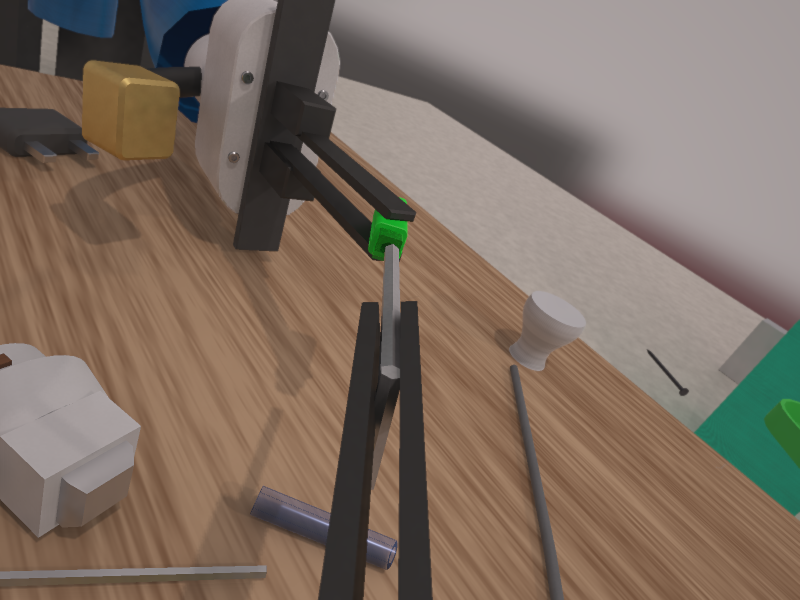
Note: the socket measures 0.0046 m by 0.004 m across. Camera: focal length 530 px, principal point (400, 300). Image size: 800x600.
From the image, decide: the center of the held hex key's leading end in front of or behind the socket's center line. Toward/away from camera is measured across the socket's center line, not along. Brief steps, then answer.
Leading end at (391, 250), socket at (387, 249)
Gap along the axis ≈ 10.2 mm
Pushed straight in, it lands at (392, 236)
Its miss has a component of 12.9 px toward the viewer
Scale that way ≈ 3.33 px/mm
Offset = 12.9 / 3.33 = 3.9 mm
Answer: In front

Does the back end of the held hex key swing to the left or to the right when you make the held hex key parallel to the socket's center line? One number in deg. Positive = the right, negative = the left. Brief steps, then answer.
Leading end at (391, 250)
50 mm back along its center line: (390, 346)
If it were straight, that would be at (386, 357)
The difference has a component of 3.3 px to the right
At about 5.63 px/mm, that's 3.3 / 5.63 = 0.6 mm
Its back end leans asin(0.6 / 50) = 1° that way, so its leading end points to the left
Answer: -1

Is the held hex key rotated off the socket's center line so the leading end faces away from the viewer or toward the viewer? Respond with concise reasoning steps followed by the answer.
If it were straight, the held hex key would be seen about 22° from end-on
It's seen about 20° from end-on
Its back end leans 22 - 20 = 2° toward the viewer, so its leading end points away from the viewer
Answer: Away

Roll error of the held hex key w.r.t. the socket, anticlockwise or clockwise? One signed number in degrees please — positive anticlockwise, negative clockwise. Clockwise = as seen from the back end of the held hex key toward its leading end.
+5
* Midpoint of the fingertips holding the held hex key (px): (390, 322)
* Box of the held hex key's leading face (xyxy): [384, 244, 398, 257]
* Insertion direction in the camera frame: [0.01, -0.46, 0.89]
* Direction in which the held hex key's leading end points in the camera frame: [-0.01, -0.42, 0.91]
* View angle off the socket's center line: 22°
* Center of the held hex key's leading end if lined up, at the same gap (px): (386, 264)
